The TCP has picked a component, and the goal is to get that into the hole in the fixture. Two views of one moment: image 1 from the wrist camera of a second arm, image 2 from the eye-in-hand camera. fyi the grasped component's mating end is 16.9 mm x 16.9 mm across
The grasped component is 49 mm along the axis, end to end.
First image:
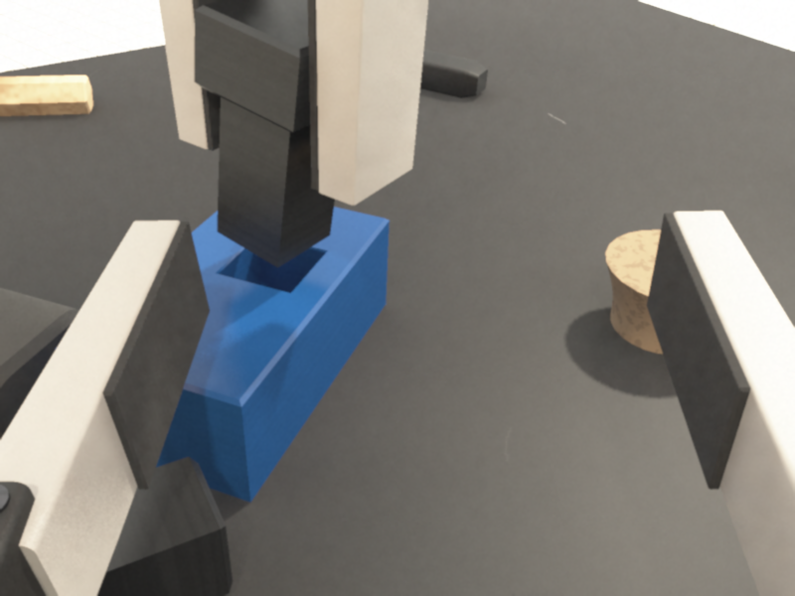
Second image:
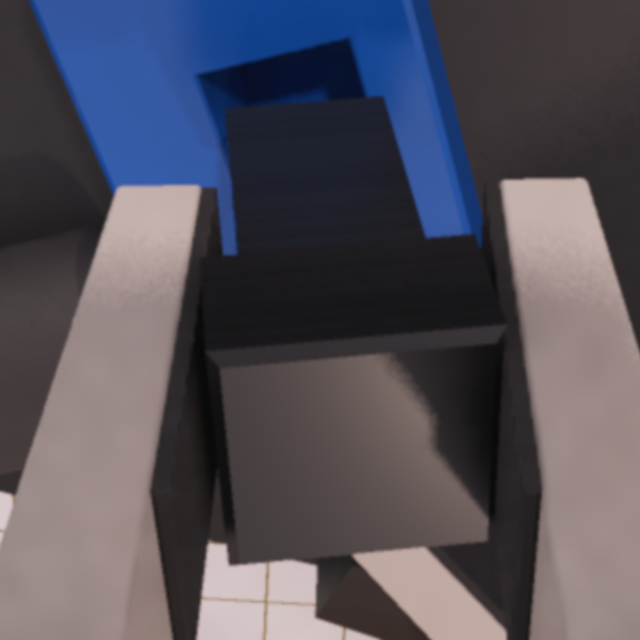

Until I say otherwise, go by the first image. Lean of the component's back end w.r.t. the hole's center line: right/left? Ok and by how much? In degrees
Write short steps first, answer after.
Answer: Tip at [274, 237]
30 mm back along its center line: [284, 109]
If it were straight, that would be at [266, 104]
The difference has a component of 17.5 px right
At about 5.27 px/mm, that's 17.5 / 5.27 = 3.3 mm
Its back end leans asin(3.3 / 30) = 6° that way, so its tip points left
Final answer: right, 6°
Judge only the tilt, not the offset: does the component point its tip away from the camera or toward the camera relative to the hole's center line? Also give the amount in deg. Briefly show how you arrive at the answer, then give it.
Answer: If it were straight, the component would be seen about 59° from end-on
It's seen about 55° from end-on
Its back end leans 59 - 55 = 4° toward the camera, so its tip points away from the camera
Final answer: away, 4°
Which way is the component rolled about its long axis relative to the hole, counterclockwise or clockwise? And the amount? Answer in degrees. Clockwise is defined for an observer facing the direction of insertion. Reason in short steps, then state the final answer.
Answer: Across its tip, its midline runs from [248, 223] to [300, 252]
Matched to the hole, that would run from [243, 226] to [304, 249]
So it's rolled about 14° clockwise
Final answer: clockwise, 14°
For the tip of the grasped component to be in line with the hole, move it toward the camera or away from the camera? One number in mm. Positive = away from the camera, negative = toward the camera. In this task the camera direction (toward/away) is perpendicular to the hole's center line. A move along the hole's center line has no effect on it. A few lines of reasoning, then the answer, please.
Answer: The first image: tip at [274, 237], hole at [273, 261]
The second image: tip at [306, 166], hole at [294, 125]
Let g be the gap along the axis, d the offset away from the first image's camera, and s the offset to the right in the first image
s ≈ 0.5 mm
In the first image it looks 5.1 mm out along the axis: 0.84 g + 0.55 d = 5.1
In the second image it looks 4.3 mm out along the axis: 0.5 g - 0.56 d - 0.66 s = 4.3
Solving: g = 7.2 mm, d = -1.8 mm
Final answer: 1.8
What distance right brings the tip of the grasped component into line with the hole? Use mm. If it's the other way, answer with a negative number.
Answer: -0.5
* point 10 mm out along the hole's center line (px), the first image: [270, 222]
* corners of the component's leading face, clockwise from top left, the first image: [224, 236], [271, 211], [322, 239], [277, 267]
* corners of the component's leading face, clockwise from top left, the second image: [235, 112], [371, 101], [373, 217], [244, 228]
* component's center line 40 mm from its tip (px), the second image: [349, 394]
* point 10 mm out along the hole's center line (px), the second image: [290, 172]
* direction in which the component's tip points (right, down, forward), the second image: [-0.09, -0.59, 0.80]
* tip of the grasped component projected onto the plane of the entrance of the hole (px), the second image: [308, 132]
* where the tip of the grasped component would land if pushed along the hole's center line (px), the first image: [275, 266]
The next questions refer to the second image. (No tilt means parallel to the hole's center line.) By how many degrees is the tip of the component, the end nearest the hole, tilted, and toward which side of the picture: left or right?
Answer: 7° to the left
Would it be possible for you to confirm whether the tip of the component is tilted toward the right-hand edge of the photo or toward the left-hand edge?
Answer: It is tilted toward the left-hand edge.
